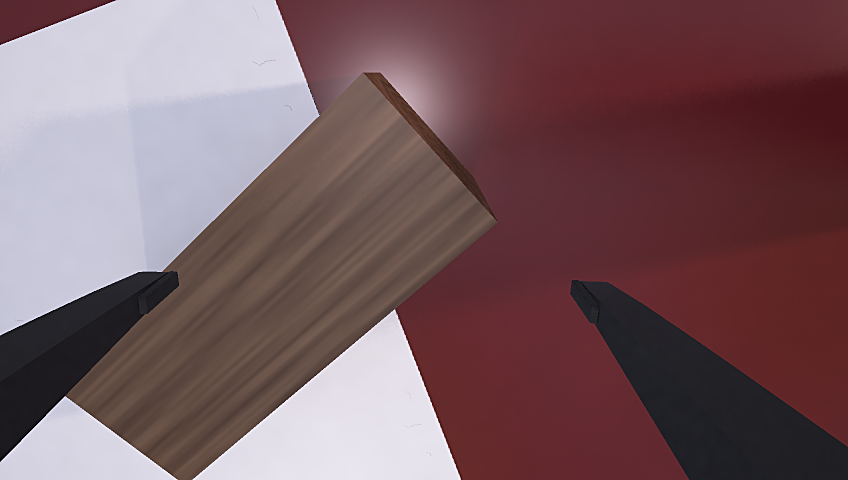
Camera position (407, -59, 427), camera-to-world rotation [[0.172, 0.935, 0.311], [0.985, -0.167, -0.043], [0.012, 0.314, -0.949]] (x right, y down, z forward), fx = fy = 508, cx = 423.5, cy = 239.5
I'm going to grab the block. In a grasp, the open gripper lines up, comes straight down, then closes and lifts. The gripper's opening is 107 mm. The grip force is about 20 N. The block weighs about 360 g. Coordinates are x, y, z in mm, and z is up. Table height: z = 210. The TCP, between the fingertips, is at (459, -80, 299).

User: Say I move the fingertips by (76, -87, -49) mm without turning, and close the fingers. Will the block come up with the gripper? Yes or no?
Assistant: No

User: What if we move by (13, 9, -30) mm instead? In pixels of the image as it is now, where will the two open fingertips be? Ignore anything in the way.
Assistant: (256, 275) and (573, 282)

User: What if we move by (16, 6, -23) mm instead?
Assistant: (245, 292) and (573, 299)
